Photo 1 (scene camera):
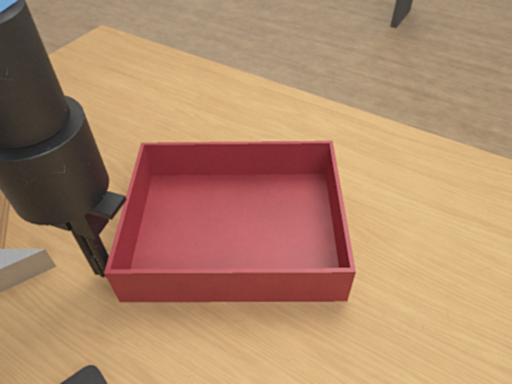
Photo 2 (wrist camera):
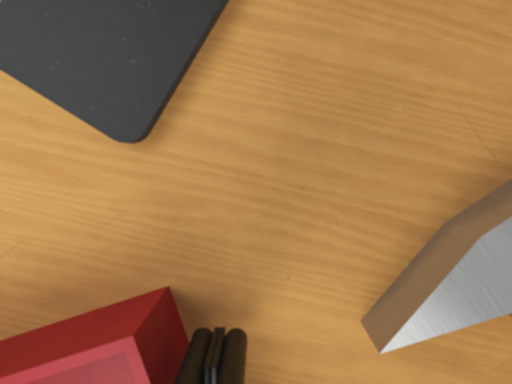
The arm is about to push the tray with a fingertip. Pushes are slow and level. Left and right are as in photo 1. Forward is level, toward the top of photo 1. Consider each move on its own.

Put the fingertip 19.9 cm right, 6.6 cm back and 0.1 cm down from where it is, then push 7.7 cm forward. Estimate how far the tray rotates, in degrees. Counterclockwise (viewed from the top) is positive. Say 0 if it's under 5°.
13

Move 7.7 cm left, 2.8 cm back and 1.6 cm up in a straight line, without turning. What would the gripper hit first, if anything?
Nothing

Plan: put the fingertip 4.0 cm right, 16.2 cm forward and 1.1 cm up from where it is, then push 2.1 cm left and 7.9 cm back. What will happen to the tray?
It slides, and turns counterclockwise by about 25° (seen from above).

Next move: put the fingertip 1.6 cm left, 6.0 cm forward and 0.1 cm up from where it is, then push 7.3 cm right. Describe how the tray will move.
It slides along with almost no turn.

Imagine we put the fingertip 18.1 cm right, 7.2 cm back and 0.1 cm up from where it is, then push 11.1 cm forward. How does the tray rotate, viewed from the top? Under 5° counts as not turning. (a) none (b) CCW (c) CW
b

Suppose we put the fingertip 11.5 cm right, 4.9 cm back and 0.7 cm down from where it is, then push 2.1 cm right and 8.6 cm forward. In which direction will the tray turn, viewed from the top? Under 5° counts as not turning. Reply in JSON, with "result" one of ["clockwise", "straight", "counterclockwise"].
{"result": "counterclockwise"}

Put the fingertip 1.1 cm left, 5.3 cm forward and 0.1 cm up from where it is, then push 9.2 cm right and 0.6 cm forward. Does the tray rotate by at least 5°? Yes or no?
No

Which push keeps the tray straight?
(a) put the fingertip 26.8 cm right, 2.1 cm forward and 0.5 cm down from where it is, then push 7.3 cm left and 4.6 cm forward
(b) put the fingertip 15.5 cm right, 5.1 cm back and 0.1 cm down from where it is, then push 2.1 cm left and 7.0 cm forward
(b)
